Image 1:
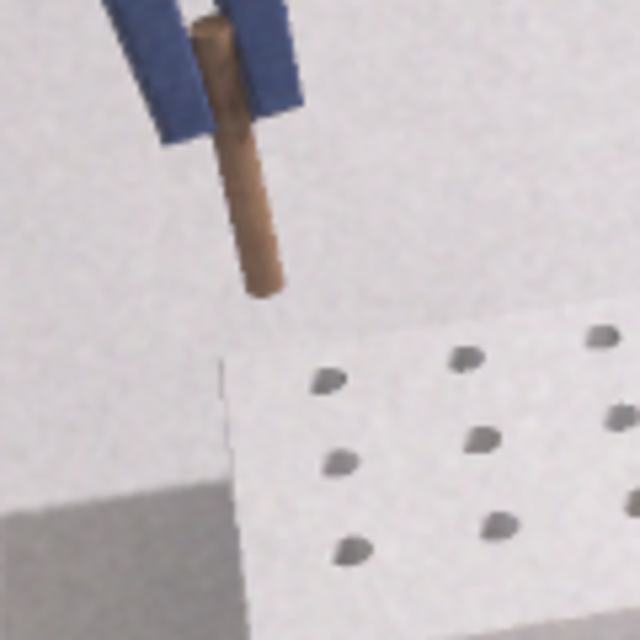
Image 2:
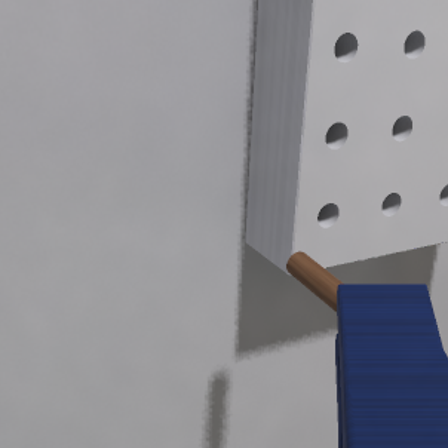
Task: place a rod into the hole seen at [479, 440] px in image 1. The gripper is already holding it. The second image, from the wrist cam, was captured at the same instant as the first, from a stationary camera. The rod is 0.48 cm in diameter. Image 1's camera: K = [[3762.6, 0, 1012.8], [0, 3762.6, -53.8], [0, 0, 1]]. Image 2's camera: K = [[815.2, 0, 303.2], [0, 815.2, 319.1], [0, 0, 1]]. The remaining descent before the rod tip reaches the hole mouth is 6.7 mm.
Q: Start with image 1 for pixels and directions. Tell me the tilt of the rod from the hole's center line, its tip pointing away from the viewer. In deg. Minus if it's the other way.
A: 1
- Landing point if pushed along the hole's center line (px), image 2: (278, 249)
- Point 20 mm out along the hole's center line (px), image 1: (463, 296)
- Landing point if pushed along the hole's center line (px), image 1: (272, 332)
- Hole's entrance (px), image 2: (402, 128)
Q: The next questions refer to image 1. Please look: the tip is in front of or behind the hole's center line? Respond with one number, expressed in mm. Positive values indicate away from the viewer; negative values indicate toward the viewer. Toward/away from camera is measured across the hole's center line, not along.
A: 27.0
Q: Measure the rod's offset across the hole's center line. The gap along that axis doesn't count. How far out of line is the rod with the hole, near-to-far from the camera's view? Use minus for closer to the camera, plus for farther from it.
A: +27.0 mm
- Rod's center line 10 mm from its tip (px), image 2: (327, 287)
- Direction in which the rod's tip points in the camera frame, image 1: [0.07, 0.85, 0.52]
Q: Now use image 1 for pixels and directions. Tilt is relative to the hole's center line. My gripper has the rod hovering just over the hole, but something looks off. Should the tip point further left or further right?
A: Further left.
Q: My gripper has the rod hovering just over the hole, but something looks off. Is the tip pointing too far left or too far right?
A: Too far right.
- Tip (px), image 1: (265, 286)
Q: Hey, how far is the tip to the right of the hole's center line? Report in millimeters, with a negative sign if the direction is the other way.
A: -21.9
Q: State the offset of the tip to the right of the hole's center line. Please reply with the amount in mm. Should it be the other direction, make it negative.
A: -21.9
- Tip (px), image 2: (297, 263)
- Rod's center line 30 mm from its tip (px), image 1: (219, 74)
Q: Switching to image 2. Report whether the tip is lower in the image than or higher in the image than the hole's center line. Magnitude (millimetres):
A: Lower, 32.2 mm
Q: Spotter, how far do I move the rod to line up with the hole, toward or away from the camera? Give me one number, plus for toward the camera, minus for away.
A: -13.1 mm
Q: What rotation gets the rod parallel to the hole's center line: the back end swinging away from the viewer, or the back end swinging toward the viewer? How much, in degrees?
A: Toward, 2 degrees
